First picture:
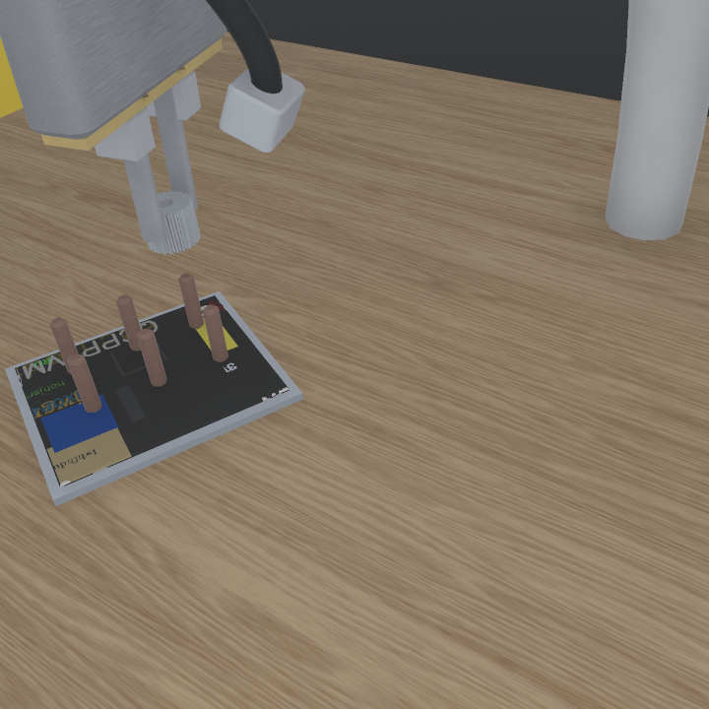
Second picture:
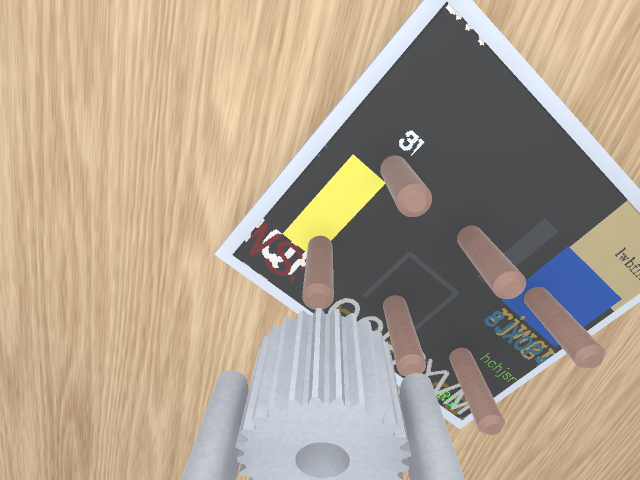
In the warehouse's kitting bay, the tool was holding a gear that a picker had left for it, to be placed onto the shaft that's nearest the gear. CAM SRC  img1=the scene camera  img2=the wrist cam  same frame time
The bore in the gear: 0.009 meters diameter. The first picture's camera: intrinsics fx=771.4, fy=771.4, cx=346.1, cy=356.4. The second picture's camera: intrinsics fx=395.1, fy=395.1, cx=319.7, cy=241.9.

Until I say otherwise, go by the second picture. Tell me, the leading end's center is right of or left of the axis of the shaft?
right
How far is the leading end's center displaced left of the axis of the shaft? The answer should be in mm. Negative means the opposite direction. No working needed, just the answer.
-2.0
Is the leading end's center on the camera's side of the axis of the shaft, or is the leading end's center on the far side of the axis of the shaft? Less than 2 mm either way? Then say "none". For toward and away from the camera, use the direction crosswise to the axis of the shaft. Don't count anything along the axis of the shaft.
none
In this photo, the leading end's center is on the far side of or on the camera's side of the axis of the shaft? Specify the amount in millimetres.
far side, 0.2 mm
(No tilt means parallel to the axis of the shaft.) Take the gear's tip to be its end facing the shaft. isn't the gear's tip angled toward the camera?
yes
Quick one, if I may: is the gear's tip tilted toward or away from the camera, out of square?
Toward
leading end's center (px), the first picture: (174, 240)
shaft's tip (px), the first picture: (185, 275)
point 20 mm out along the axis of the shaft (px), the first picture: (178, 245)
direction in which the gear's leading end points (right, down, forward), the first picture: [0.09, 0.77, 0.63]
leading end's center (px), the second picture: (324, 363)
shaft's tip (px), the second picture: (317, 300)
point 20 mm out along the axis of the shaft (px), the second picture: (315, 348)
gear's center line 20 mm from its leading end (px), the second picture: (322, 447)
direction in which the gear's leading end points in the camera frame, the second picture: [0.02, -0.44, 0.90]
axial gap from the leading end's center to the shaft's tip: 24.4 mm
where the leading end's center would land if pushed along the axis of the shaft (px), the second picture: (325, 301)
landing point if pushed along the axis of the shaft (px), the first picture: (183, 277)
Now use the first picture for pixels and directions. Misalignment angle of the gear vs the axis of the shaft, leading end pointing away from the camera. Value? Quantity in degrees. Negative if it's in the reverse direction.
-1
